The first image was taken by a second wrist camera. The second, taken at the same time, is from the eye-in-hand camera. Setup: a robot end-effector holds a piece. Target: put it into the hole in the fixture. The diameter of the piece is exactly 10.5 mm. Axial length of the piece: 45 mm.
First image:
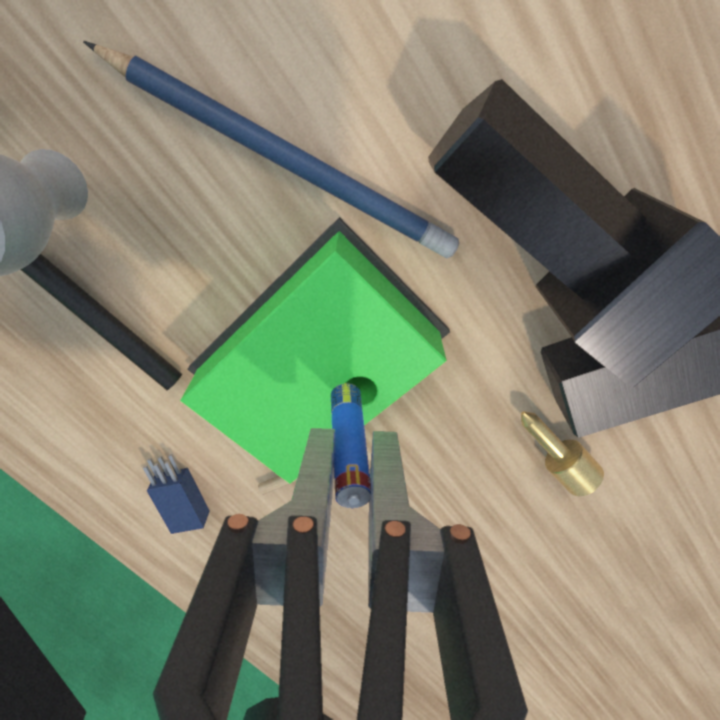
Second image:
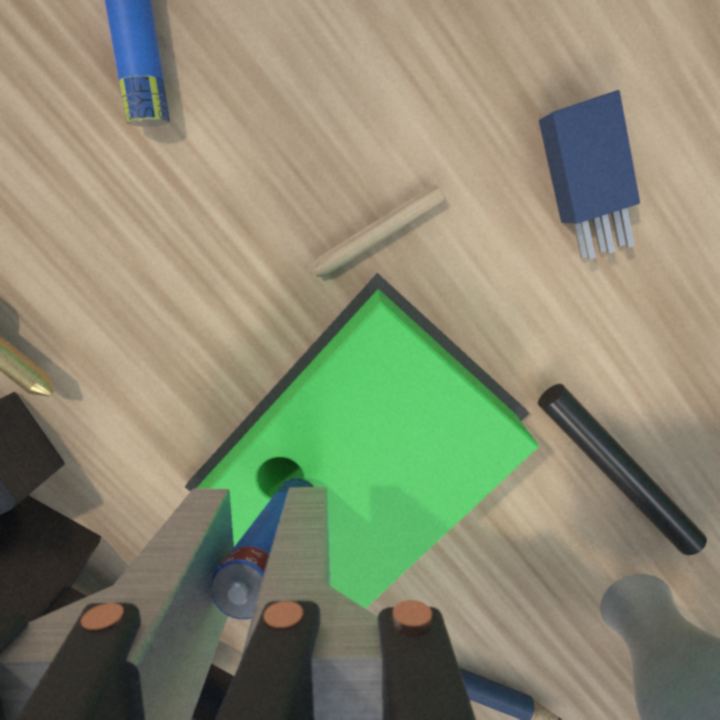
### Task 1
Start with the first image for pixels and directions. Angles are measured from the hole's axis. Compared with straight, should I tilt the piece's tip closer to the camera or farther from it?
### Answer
Farther from the camera.

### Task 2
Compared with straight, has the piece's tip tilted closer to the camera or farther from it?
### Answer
Closer to the camera.

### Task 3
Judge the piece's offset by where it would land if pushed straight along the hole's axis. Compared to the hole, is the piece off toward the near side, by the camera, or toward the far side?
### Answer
Toward the near side, 2.1 mm.

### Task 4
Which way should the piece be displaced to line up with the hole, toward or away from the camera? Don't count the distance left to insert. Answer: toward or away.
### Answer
away

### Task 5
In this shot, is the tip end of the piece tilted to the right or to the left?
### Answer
It's tilted to the left.

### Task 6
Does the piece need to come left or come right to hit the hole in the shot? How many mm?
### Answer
Right, 5.1 mm

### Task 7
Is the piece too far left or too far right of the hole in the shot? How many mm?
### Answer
Left, 5.1 mm

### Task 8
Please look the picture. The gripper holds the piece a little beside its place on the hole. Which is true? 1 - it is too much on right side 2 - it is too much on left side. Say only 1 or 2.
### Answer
2
